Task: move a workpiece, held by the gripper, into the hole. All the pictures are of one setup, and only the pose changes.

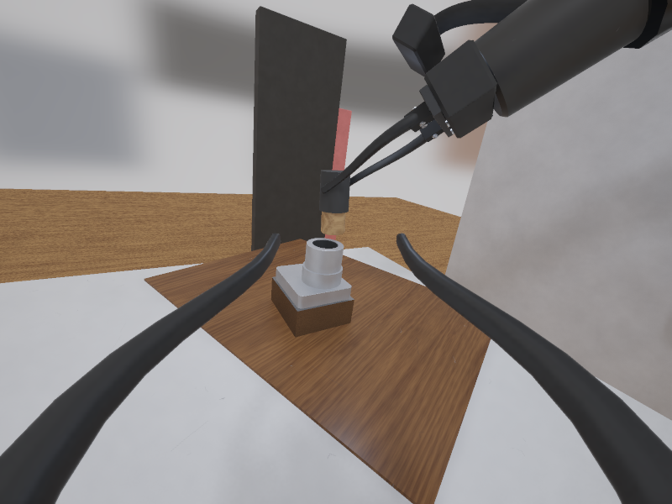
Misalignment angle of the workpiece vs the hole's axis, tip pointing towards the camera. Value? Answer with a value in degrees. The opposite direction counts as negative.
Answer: 0

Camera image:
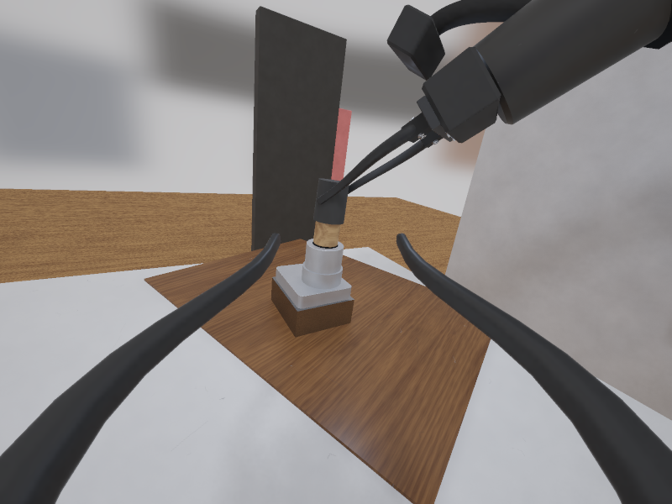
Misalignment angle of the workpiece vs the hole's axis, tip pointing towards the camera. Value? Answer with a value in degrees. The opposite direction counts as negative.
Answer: 2

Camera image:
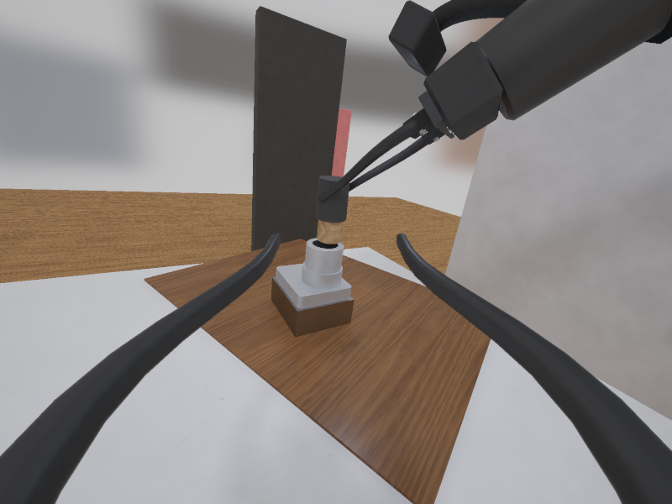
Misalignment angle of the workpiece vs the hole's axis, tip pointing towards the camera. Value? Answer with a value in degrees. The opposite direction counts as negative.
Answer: -4

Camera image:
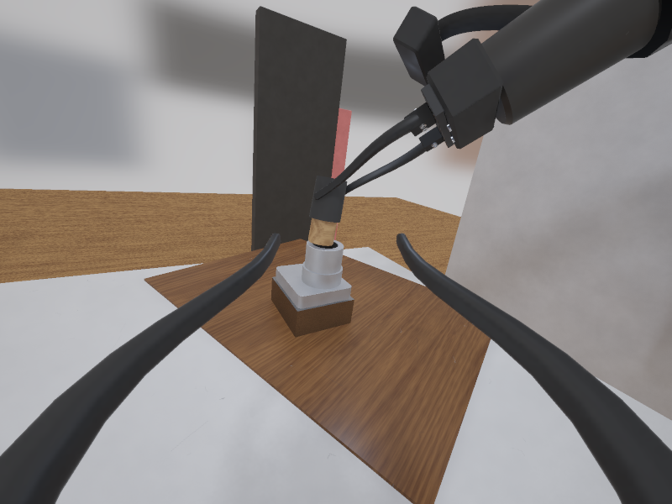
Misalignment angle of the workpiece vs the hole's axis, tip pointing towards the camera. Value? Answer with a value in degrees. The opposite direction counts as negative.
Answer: 7

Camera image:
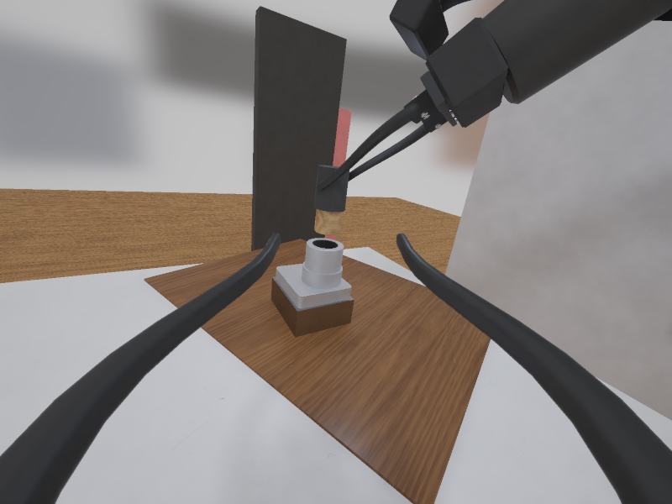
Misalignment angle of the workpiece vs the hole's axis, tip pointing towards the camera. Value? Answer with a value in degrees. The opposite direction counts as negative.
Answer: 0

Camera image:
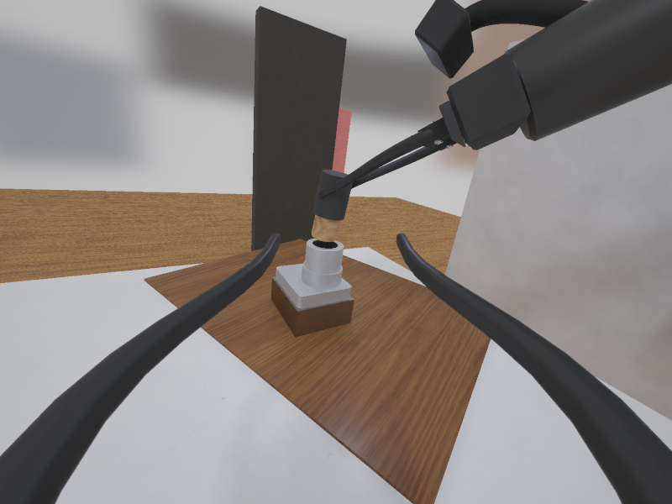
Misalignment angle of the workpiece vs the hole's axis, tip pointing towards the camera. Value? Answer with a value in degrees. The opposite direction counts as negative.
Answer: -4

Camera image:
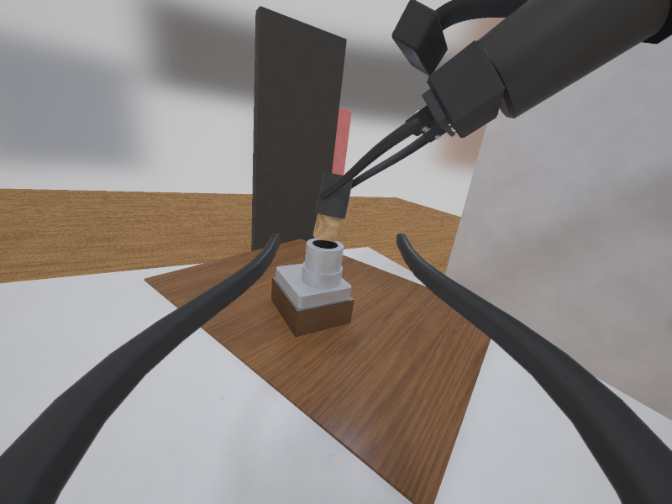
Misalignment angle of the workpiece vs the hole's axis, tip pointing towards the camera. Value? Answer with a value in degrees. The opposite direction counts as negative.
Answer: 10

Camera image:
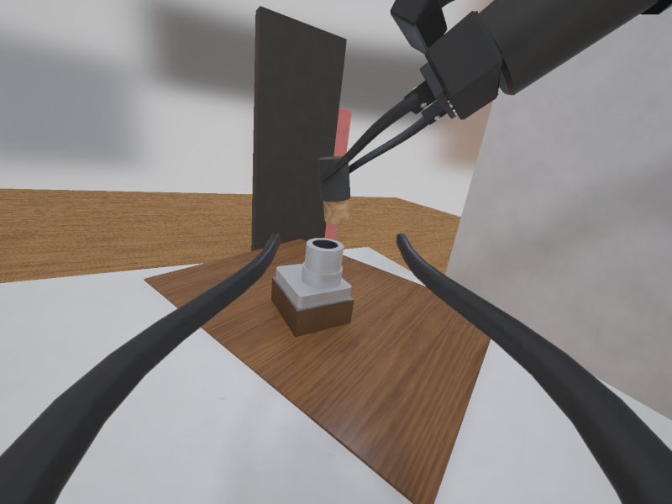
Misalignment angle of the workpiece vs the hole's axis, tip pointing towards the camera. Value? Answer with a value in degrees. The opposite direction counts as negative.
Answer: -3
